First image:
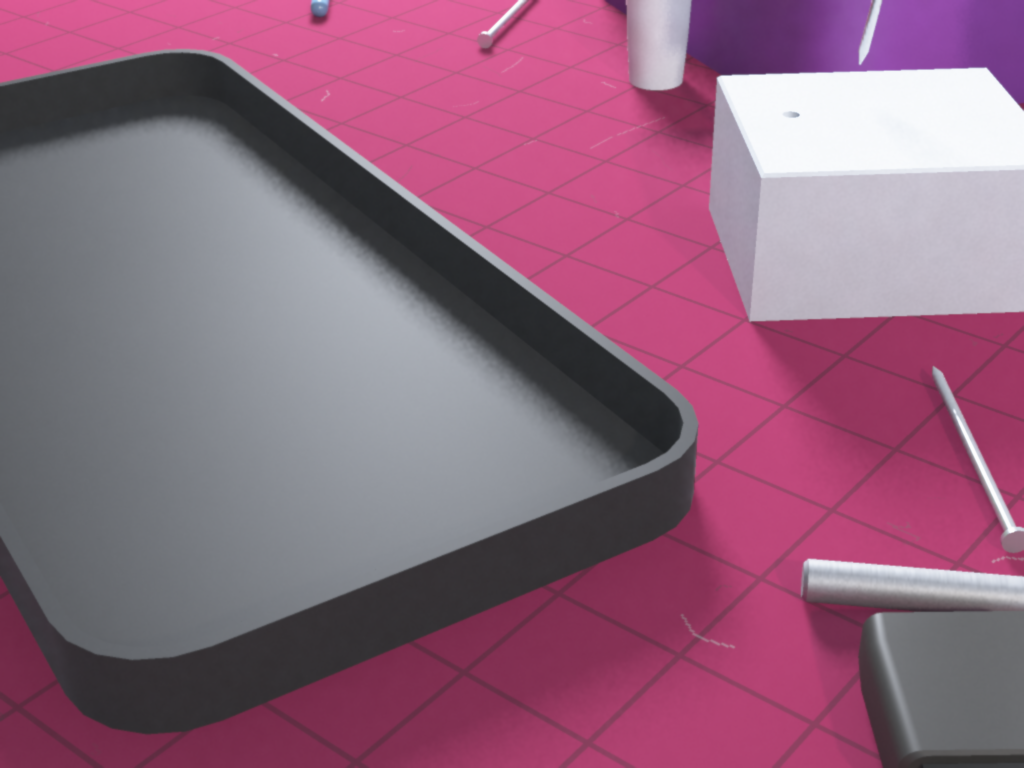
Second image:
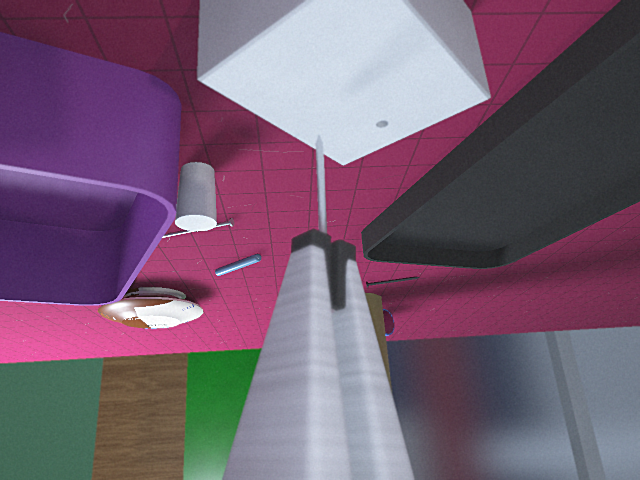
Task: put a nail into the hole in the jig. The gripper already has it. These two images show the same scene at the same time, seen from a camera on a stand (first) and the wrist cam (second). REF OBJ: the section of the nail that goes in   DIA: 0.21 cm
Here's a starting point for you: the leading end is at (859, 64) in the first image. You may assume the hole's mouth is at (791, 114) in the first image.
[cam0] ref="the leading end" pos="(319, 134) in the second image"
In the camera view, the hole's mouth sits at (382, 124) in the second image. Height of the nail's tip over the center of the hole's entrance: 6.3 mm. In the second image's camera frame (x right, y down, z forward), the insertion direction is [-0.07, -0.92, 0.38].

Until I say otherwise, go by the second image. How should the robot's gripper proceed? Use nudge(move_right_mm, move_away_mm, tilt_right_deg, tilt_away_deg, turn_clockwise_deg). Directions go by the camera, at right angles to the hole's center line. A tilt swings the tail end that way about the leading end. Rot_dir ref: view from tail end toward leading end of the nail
nudge(18.6, 7.8, 1, 8, 0)
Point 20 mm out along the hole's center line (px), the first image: (799, 22)
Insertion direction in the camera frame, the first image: [0.01, 0.84, 0.54]
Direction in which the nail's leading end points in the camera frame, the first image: [-0.12, 0.80, 0.58]
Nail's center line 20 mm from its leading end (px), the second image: (321, 193)
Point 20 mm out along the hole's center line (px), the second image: (390, 183)
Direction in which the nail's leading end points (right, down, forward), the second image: [-0.04, -0.86, 0.51]
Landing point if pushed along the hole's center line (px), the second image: (317, 116)
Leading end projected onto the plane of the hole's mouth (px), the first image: (856, 92)
